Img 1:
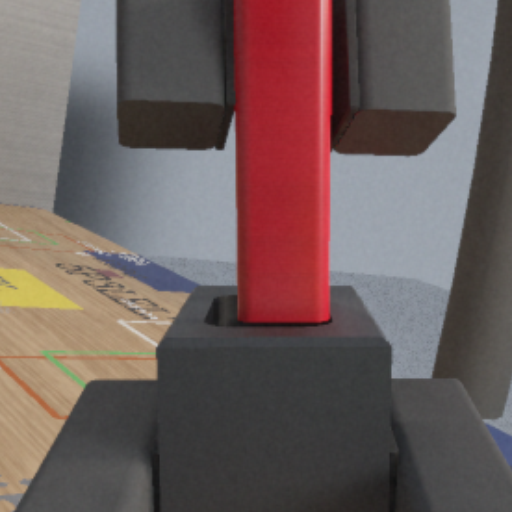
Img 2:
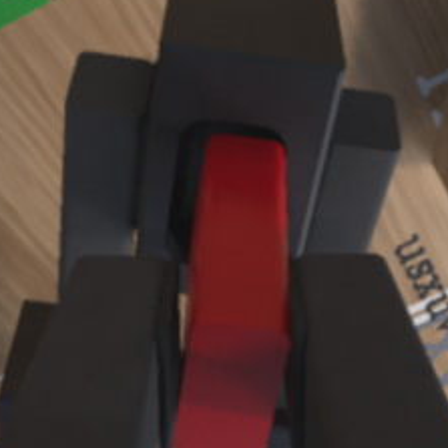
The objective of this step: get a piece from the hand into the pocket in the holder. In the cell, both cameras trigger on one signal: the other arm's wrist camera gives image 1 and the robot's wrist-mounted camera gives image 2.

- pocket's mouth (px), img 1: [268, 309]
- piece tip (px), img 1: [282, 307]
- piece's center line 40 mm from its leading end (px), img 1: [281, 21]
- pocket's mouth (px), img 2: [223, 198]
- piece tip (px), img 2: [235, 200]
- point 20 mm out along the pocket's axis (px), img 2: [219, 276]
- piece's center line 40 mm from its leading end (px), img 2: [229, 375]
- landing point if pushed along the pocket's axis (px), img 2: [235, 199]
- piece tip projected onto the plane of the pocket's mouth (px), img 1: [282, 308]
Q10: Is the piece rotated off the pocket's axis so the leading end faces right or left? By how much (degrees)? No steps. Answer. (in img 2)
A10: 0°
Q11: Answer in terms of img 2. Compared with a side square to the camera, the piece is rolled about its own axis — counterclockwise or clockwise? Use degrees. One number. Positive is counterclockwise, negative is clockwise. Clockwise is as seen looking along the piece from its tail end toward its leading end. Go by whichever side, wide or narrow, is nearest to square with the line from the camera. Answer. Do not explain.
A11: -7
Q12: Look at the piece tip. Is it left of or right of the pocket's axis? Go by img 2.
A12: right
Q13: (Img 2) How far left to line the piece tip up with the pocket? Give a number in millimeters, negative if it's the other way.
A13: 2.0
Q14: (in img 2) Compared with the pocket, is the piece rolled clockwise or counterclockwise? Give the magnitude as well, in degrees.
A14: 0°
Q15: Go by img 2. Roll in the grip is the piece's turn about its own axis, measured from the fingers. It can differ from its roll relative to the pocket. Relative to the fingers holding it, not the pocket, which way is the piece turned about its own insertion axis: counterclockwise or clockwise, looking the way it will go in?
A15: Clockwise
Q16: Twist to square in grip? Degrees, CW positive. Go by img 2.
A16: -8°
